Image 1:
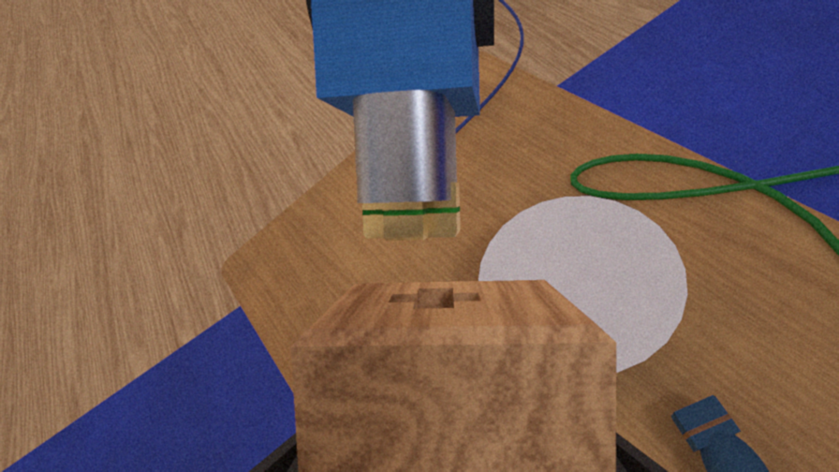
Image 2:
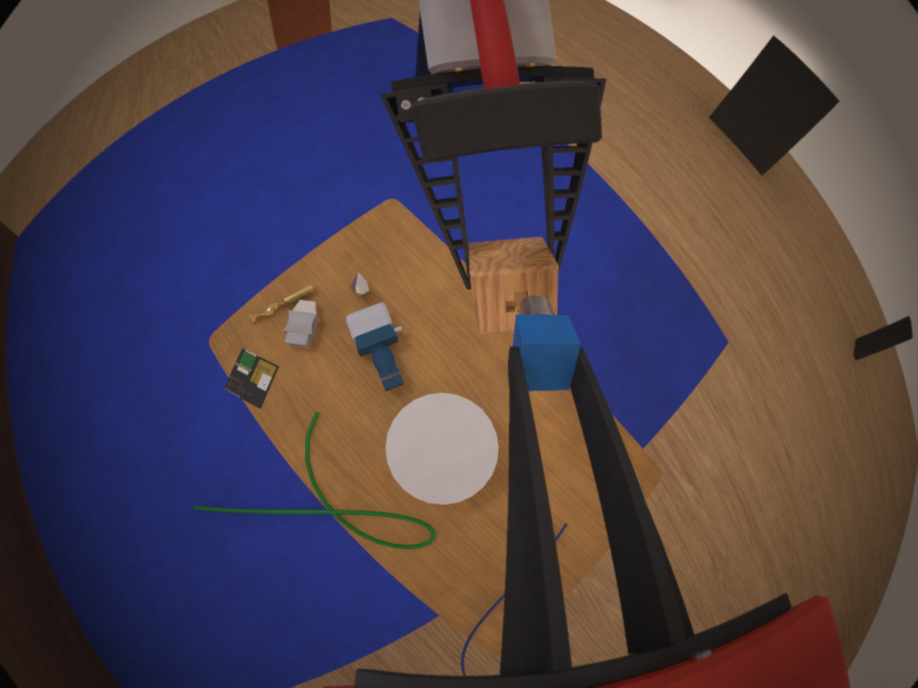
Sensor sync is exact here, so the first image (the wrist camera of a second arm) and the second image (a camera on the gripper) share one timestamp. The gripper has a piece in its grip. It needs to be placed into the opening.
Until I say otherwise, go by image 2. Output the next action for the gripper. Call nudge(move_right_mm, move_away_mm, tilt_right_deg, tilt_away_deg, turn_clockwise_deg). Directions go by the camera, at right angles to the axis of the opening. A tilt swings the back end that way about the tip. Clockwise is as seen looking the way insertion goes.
nudge(-4.1, 2.3, 0, 0, -7)
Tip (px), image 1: (413, 236)
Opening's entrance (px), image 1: (434, 297)
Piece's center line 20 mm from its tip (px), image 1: (409, 125)
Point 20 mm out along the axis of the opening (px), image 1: (431, 193)
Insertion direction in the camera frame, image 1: [0.03, 0.99, 0.10]
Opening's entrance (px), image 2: (521, 305)
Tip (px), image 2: (531, 312)
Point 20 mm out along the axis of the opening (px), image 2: (526, 325)
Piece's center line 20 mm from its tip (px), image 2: (537, 334)
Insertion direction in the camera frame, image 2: [0.00, -0.61, 0.79]
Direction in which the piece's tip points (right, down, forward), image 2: [0.00, -0.61, 0.79]
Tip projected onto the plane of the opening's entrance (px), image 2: (527, 300)
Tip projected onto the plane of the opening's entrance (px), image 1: (415, 301)
